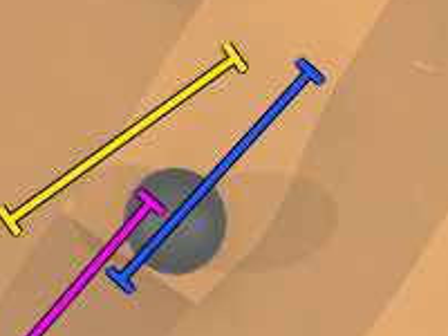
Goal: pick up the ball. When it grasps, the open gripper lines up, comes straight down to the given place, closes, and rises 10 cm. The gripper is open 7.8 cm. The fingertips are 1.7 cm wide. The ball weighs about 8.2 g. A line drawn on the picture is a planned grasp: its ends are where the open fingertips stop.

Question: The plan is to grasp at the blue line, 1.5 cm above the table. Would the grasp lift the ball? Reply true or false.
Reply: true
